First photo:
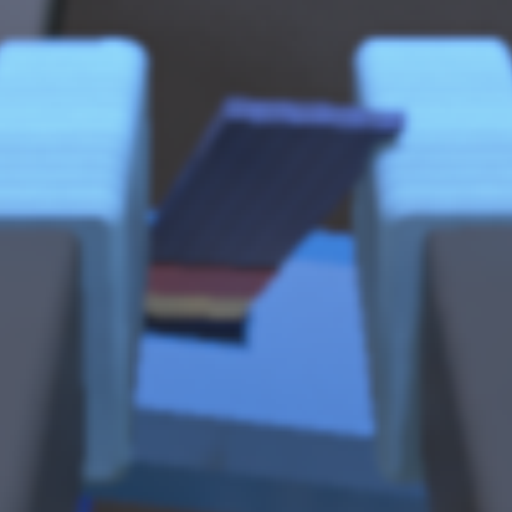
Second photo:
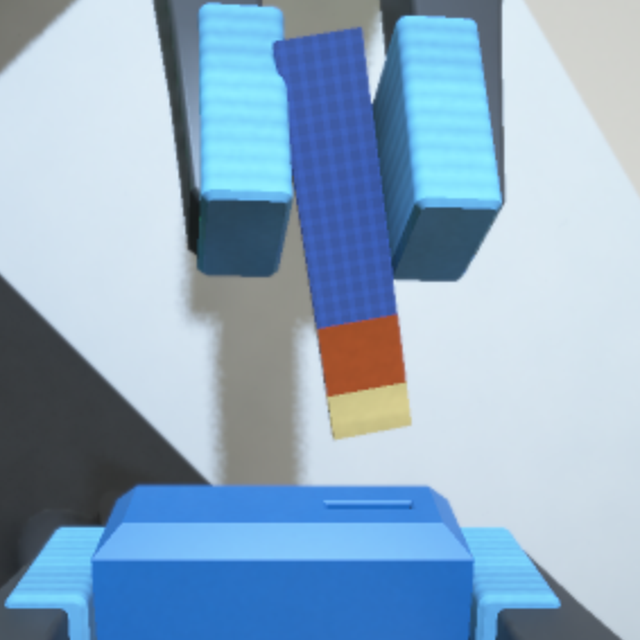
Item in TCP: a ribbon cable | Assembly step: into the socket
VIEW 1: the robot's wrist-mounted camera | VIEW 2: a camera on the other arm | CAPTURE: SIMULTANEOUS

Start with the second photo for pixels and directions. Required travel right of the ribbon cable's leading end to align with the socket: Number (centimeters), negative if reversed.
0.0
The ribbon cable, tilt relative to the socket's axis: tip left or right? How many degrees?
right, 9 degrees
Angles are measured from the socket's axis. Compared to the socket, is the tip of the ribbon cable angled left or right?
Right.
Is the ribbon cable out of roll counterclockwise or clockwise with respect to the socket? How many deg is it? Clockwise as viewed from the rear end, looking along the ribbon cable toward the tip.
counterclockwise, 7 degrees
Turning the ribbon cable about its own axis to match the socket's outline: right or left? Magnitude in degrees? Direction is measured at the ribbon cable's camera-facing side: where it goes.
left, 7 degrees
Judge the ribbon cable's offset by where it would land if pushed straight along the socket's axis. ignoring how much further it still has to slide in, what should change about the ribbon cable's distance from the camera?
make it closer
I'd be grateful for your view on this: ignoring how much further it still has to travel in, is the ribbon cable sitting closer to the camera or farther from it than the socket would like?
farther
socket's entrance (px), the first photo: (177, 322)
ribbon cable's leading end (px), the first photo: (174, 303)
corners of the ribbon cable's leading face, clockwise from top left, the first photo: (107, 288), (240, 295), (240, 317), (106, 311)
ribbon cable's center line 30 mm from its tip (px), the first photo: (301, 134)
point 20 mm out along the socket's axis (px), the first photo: (181, 216)
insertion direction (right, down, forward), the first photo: [-0.02, 0.44, 0.90]
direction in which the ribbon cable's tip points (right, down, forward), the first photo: [-0.18, 0.41, 0.89]
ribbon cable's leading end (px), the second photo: (371, 431)
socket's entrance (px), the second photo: (368, 504)
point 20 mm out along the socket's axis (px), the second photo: (376, 282)
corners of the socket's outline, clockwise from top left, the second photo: (326, 501), (409, 501), (411, 508), (327, 508)
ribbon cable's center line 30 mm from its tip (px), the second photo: (321, 70)
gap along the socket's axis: 0.7 cm
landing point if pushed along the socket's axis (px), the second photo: (369, 501)
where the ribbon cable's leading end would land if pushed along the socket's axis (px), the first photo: (173, 334)
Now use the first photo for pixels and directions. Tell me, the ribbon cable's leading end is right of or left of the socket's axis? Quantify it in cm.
0.0 cm
